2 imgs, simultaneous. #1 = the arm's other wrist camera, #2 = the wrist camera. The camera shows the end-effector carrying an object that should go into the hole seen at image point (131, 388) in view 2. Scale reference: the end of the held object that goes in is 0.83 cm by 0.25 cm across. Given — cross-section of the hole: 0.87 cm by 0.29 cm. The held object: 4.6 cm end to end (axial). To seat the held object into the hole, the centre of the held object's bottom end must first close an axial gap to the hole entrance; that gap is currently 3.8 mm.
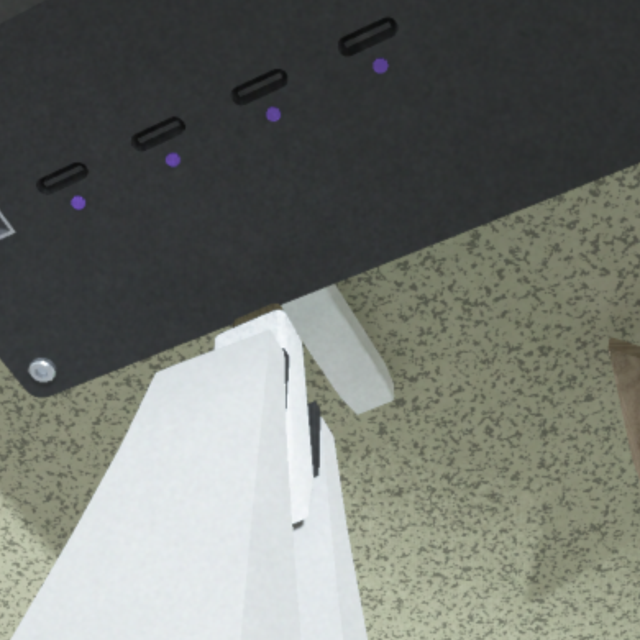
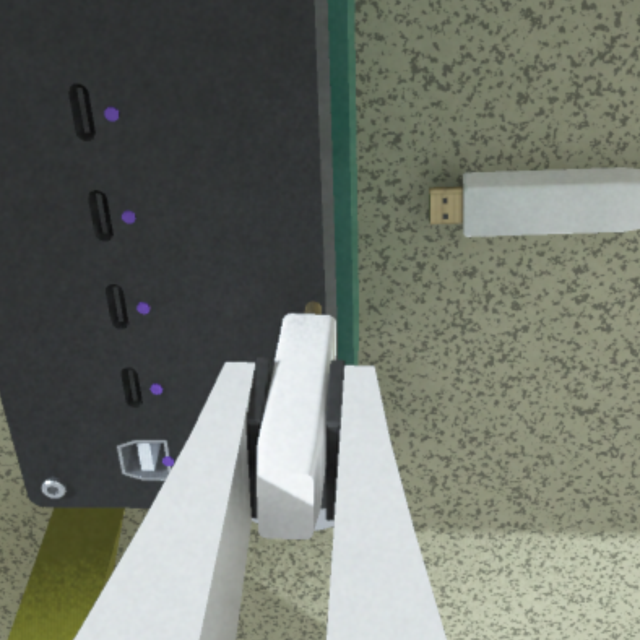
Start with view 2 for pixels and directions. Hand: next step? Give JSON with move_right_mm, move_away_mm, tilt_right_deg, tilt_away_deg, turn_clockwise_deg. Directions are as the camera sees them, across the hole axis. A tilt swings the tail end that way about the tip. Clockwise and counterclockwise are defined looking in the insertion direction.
{"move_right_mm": -26.3, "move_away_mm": 23.5, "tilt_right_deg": 2, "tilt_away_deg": 6, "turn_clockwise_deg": -2}
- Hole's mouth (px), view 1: (62, 178)
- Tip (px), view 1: (258, 316)
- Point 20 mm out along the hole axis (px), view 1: (28, 248)
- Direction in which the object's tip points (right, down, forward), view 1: [-0.06, -0.56, 0.83]
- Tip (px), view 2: (313, 324)
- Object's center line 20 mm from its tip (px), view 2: (303, 392)
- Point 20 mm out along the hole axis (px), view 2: (106, 468)
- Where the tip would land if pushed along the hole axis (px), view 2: (315, 310)
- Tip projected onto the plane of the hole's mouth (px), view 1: (260, 303)

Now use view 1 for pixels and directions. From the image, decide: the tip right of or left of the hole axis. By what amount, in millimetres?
34 mm right

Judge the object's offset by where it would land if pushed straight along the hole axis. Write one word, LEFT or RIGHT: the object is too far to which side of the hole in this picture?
RIGHT
